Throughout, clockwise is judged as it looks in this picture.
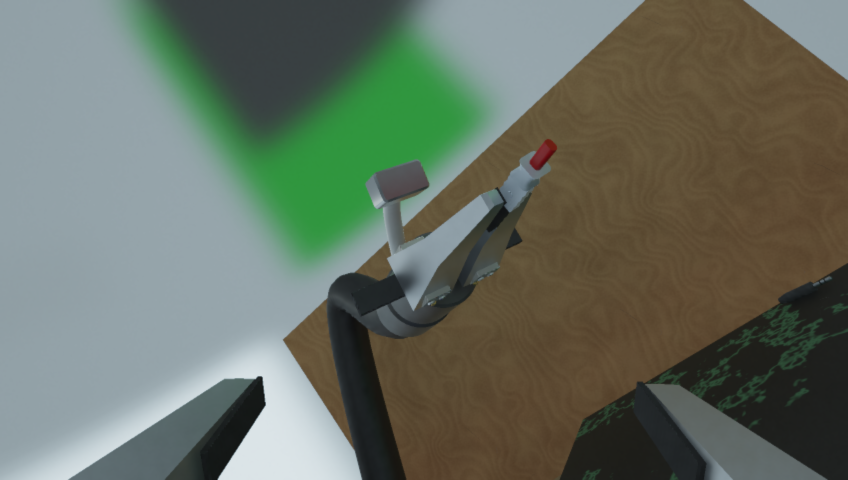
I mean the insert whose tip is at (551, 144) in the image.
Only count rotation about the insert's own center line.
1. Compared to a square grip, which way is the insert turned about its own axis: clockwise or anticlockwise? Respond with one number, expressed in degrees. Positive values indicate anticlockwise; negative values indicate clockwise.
9
